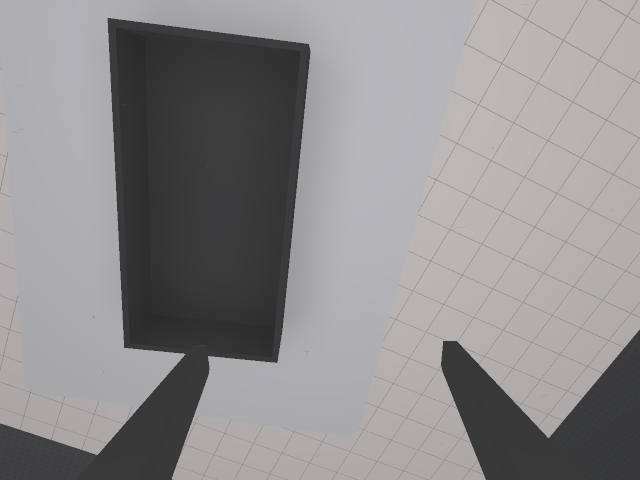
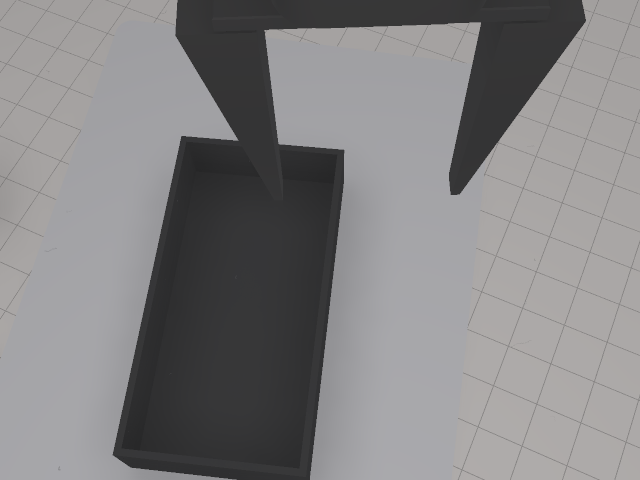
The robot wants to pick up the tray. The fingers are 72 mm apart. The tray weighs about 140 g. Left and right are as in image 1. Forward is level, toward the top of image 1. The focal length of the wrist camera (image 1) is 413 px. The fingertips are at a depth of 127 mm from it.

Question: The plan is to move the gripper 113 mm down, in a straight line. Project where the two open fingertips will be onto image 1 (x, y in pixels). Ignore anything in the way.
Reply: [258, 236] and [386, 233]

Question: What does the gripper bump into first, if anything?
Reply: Nothing

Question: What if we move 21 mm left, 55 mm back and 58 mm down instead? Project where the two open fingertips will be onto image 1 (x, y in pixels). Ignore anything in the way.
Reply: [205, 380] and [354, 377]

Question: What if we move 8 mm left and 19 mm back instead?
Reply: [188, 406] and [411, 402]
